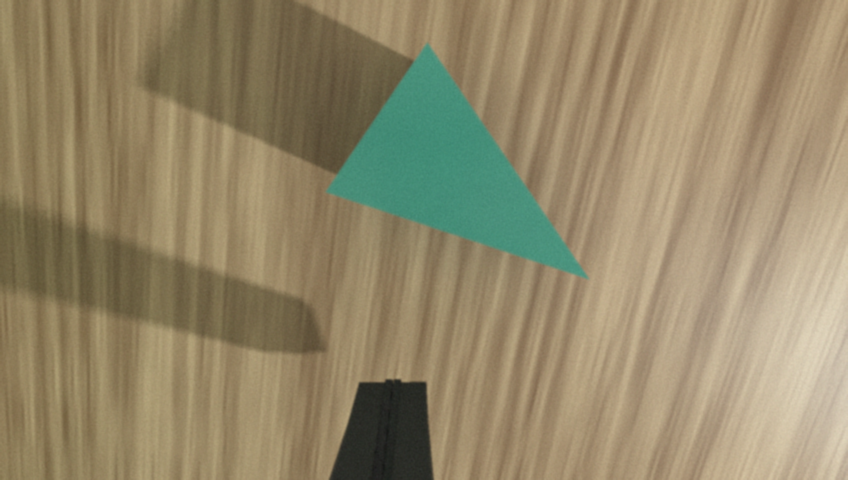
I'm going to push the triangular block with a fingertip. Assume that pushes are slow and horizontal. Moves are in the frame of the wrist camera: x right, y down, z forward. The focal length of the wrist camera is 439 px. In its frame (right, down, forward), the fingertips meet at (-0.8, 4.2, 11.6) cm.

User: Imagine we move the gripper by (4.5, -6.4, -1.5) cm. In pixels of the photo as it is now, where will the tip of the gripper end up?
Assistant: (585, 145)

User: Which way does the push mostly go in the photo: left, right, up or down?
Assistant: up

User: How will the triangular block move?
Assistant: It slides, and turns counterclockwise by about 55° (seen from above).
